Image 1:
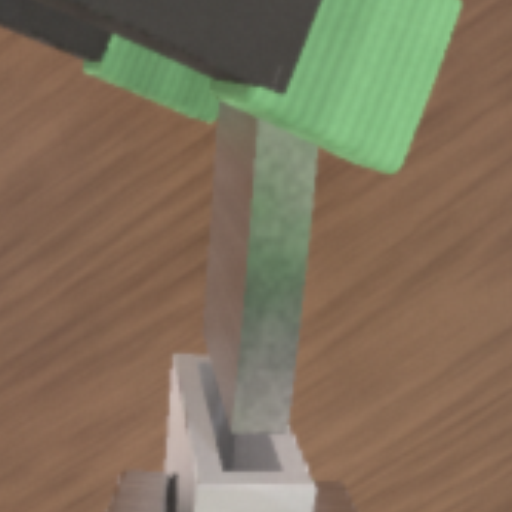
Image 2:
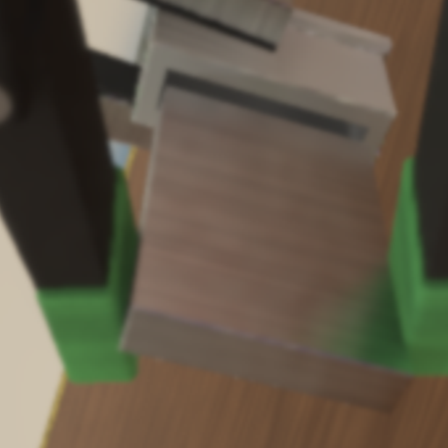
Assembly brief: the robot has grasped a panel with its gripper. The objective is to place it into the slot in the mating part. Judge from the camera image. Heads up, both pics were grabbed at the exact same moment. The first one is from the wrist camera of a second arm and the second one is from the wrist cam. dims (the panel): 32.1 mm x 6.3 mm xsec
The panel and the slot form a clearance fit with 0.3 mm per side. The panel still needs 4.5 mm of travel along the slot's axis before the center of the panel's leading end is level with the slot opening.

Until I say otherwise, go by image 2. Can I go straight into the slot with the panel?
Yes. It's lined up and straight, so slide it straight in.

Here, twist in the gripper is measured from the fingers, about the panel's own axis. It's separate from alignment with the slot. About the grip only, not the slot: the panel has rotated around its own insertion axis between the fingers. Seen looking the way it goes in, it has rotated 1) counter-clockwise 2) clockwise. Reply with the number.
2

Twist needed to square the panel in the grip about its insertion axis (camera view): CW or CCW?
CCW
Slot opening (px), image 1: [234, 409]
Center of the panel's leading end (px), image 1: [239, 377]
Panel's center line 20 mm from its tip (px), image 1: [252, 223]
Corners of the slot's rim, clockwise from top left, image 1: [196, 361], [242, 362], [283, 471], [222, 471]
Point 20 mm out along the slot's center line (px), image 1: [248, 259]
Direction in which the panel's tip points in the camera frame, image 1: [-0.05, 0.96, 0.27]
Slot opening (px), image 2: [263, 118]
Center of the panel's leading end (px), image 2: [263, 133]
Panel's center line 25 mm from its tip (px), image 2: [264, 220]
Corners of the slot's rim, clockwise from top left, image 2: [166, 68], [369, 127], [353, 166], [155, 109]
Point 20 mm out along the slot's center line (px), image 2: [264, 183]
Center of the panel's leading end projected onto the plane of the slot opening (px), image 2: [262, 120]
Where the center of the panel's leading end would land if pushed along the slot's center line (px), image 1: [236, 409]
